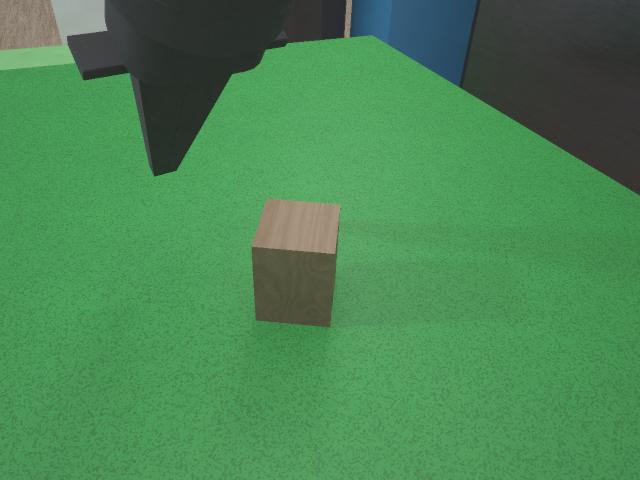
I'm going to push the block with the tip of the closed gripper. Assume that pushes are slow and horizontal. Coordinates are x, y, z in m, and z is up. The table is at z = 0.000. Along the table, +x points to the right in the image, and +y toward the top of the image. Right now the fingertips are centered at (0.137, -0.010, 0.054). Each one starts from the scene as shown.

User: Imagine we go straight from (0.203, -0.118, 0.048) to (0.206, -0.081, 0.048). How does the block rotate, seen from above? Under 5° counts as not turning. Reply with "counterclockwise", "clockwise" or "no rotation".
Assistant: clockwise

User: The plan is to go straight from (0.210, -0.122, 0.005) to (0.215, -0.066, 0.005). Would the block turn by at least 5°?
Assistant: Yes.

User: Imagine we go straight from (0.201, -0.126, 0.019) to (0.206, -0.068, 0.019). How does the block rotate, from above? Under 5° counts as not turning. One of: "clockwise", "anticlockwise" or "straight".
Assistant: clockwise

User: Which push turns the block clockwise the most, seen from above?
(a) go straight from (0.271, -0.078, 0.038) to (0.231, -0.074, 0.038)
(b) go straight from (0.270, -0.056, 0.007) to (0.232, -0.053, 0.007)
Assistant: (a)

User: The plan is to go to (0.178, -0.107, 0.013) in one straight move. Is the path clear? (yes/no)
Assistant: yes

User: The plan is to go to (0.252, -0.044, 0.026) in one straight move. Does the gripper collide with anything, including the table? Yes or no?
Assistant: Yes
